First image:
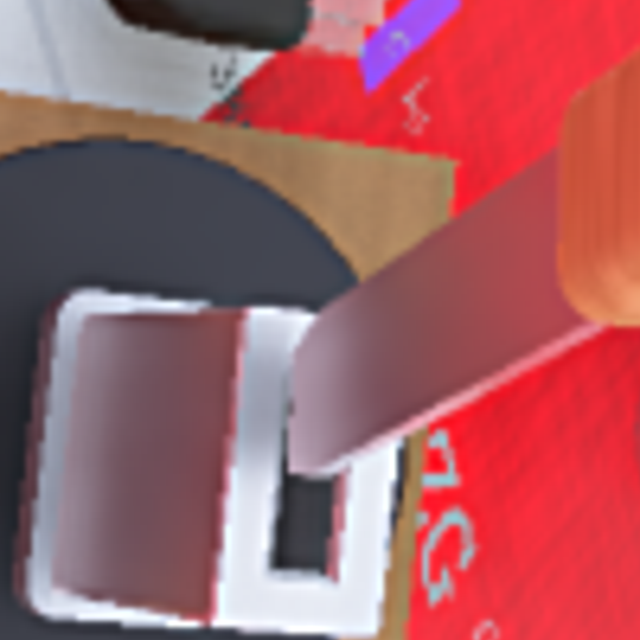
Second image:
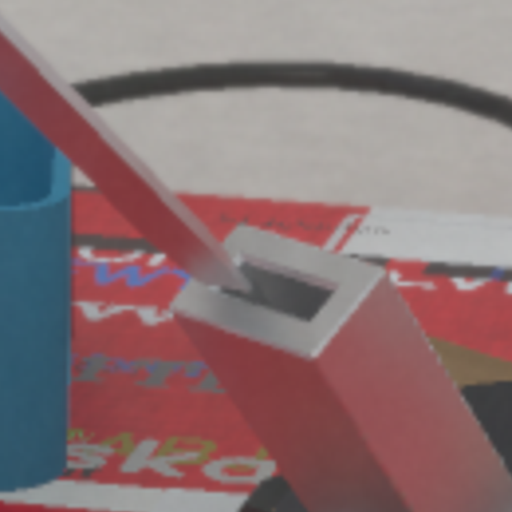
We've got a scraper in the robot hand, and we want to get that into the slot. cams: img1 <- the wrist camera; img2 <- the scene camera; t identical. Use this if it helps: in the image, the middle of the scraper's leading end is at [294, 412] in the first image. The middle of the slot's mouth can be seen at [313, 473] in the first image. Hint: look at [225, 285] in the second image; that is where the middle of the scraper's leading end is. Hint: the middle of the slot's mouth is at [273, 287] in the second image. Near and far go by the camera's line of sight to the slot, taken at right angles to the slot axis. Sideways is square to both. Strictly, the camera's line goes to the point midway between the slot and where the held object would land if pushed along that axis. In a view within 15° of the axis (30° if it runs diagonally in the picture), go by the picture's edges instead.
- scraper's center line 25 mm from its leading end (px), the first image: [388, 354]
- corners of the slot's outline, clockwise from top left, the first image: [295, 370], [351, 377], [330, 575], [274, 570]
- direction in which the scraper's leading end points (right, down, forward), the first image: [-0.44, 0.19, 0.88]
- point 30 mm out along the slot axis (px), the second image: [151, 98]
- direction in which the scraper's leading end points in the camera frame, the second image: [0.58, 0.62, 0.52]
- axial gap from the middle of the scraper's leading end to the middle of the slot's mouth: 1.7 mm
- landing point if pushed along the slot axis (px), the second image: [232, 295]
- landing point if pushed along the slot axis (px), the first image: [286, 412]
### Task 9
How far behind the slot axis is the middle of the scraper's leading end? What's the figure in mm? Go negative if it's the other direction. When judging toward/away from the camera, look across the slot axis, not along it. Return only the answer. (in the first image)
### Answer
-2.5
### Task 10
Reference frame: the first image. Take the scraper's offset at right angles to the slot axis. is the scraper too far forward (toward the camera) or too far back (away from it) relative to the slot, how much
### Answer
too far forward, 2.5 mm
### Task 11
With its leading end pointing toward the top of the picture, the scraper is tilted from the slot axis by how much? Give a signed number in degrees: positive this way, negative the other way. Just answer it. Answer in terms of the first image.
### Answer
-10
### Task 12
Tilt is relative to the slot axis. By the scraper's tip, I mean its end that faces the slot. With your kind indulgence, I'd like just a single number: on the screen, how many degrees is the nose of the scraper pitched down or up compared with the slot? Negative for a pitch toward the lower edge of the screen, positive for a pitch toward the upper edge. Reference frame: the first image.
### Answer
-10°
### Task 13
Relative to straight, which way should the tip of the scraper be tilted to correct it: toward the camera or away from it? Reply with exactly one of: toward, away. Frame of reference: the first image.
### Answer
toward
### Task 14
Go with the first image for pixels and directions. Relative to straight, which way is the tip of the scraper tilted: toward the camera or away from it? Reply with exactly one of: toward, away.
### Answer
away
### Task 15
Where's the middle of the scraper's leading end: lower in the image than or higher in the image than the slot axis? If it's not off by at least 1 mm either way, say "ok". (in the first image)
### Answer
higher
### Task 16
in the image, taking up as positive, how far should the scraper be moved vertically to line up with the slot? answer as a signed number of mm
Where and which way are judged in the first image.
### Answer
-4.7 mm
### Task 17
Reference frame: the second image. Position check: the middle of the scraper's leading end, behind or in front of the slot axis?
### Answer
behind
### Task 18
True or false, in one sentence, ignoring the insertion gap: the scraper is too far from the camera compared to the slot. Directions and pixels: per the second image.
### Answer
True, it is too far from the camera.
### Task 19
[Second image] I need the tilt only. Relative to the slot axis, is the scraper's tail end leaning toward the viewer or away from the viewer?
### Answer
away
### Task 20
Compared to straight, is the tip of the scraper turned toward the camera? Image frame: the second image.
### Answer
Yes
